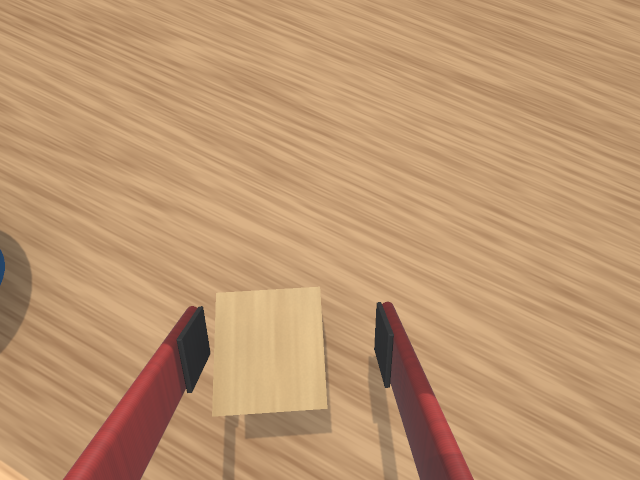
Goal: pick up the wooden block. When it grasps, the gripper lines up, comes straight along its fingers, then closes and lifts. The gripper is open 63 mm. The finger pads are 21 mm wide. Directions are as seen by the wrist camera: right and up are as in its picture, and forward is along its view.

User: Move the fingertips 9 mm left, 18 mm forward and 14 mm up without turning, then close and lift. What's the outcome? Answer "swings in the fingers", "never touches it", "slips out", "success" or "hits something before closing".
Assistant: success

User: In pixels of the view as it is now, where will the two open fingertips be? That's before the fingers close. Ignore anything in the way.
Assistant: (201, 285) and (347, 282)

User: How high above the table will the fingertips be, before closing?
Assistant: 36 mm
